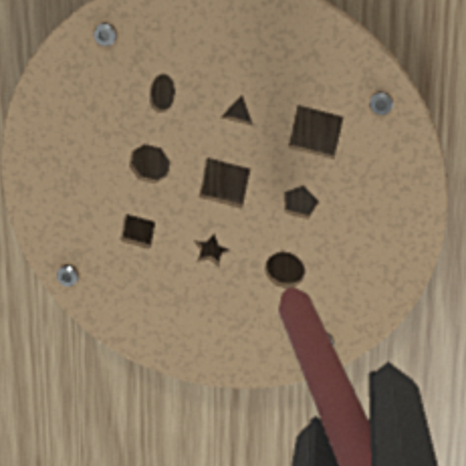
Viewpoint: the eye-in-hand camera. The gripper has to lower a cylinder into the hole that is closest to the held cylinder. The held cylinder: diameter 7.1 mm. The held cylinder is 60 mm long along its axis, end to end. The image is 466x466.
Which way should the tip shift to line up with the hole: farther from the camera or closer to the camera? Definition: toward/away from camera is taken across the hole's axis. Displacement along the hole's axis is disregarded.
farther
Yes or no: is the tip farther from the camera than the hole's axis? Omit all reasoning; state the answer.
no
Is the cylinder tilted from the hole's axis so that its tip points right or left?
left
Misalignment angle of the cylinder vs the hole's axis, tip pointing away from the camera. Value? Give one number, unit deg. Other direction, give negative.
12
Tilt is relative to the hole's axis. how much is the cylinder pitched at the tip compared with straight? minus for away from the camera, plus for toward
-12°
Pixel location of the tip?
(290, 296)
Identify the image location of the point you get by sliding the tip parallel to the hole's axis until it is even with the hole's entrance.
(300, 265)
